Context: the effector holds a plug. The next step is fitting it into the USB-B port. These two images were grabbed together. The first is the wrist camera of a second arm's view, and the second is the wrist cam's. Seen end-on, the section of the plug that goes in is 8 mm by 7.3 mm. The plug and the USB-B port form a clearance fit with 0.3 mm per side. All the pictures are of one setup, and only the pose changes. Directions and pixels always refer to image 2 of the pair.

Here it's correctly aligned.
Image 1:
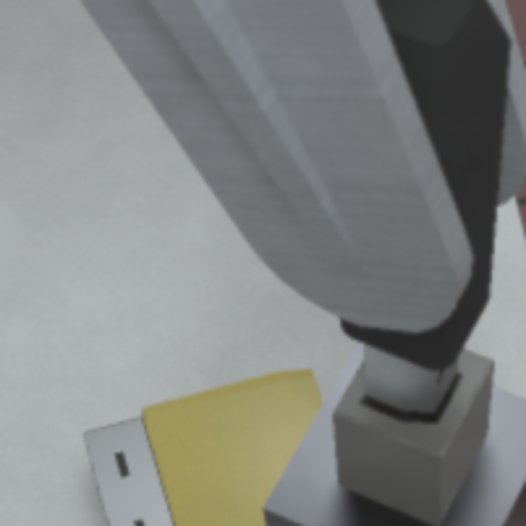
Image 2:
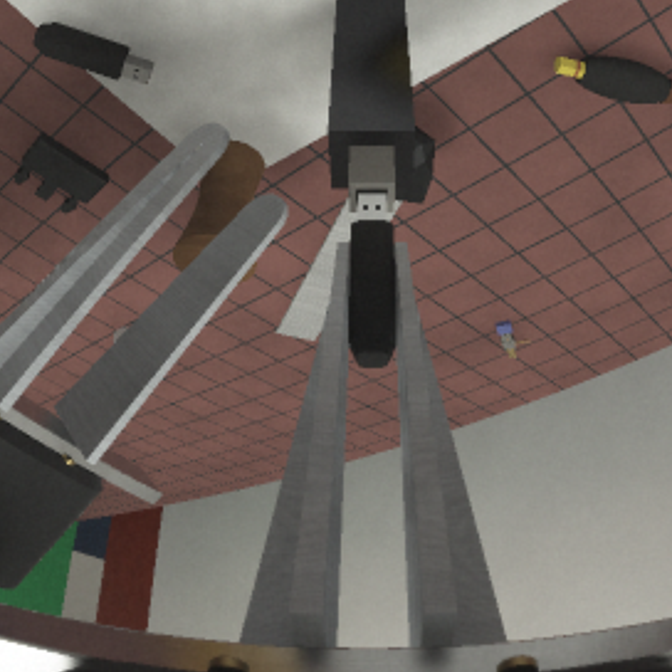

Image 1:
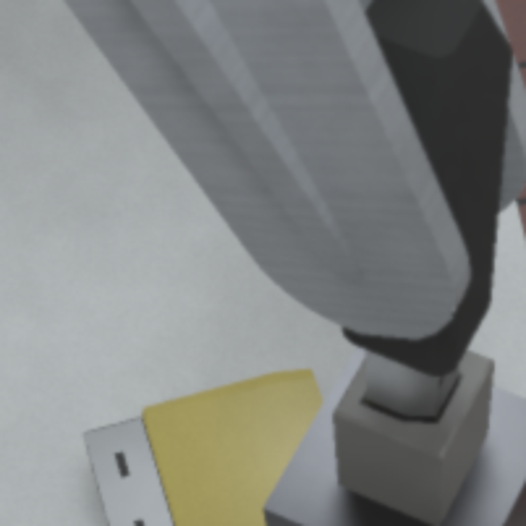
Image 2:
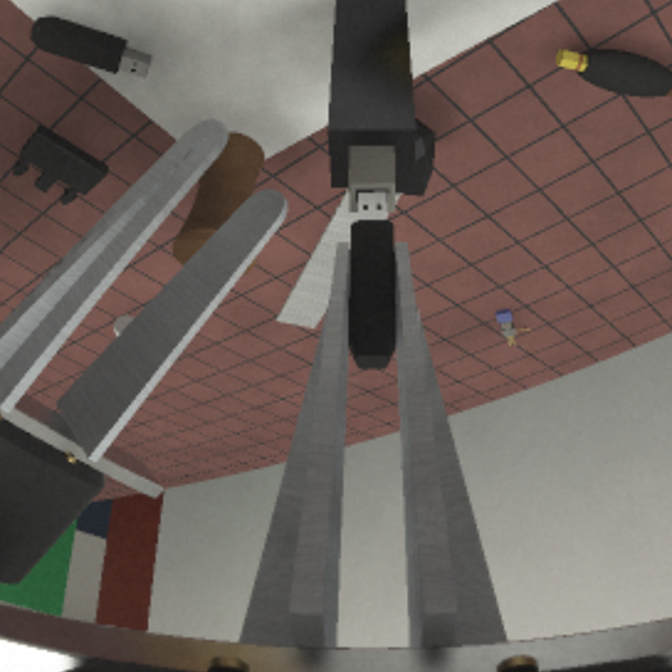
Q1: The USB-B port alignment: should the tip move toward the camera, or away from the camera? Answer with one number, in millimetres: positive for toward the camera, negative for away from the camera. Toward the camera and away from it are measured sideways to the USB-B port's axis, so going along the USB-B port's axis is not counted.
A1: 0.1
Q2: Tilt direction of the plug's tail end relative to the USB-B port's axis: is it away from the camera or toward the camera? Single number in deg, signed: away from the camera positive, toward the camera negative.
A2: 0

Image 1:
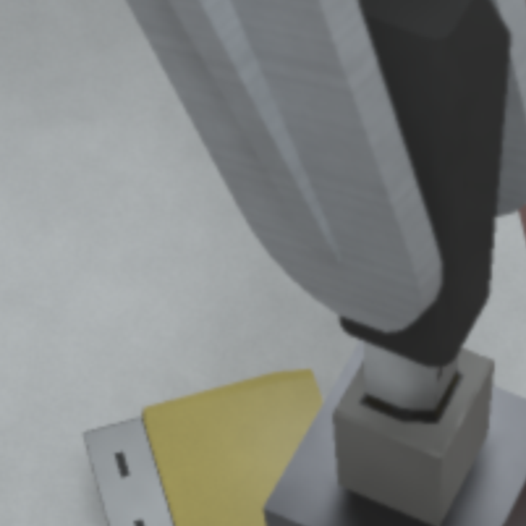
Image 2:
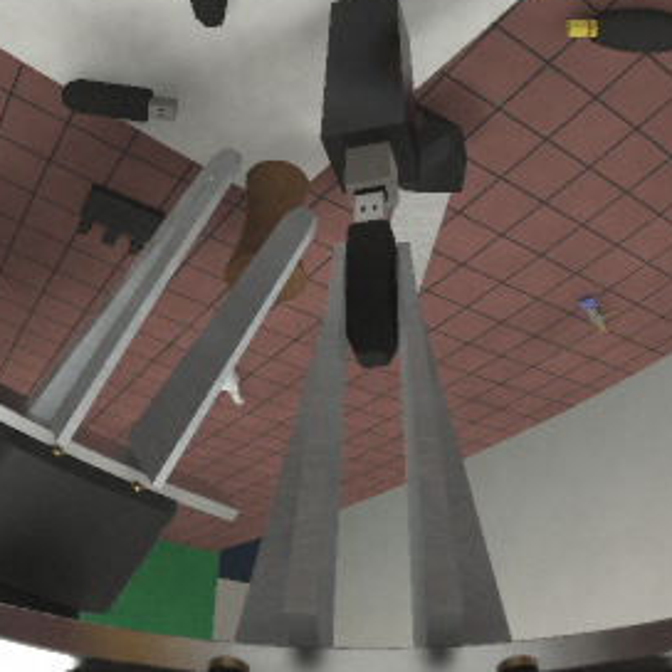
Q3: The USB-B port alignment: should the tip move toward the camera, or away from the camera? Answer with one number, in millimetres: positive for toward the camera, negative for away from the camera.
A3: 0.1
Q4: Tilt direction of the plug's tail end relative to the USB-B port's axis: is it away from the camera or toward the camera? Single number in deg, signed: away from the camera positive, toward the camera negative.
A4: 0
